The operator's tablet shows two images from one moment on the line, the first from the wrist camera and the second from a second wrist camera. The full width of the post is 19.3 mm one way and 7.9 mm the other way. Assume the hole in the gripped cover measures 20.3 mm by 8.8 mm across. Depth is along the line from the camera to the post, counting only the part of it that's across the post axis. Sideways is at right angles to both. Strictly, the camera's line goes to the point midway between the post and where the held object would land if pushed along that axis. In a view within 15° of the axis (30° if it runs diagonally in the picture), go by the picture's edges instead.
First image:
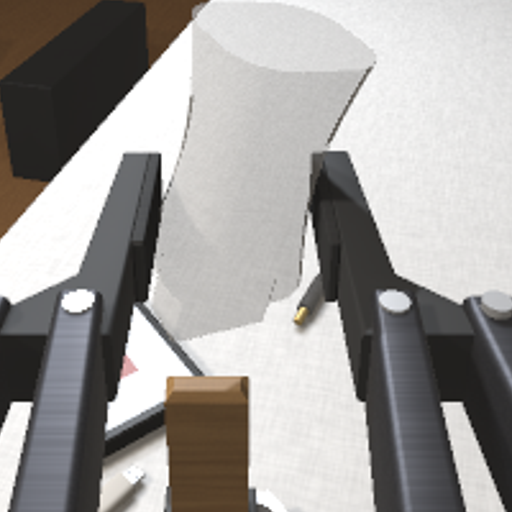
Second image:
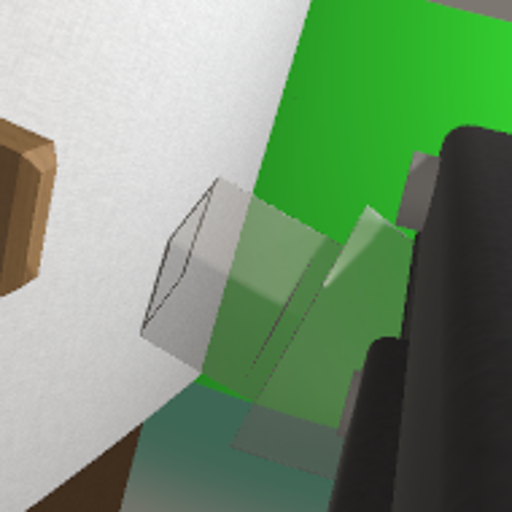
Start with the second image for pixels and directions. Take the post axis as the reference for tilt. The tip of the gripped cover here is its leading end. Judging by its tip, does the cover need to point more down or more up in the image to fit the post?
down
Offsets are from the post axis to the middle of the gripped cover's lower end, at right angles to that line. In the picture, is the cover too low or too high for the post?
It's too high in the picture.
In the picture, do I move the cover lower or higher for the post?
Move it lower in the picture.
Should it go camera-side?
Yes.
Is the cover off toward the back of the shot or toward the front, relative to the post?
Toward the back
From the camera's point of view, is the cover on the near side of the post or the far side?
The far side.
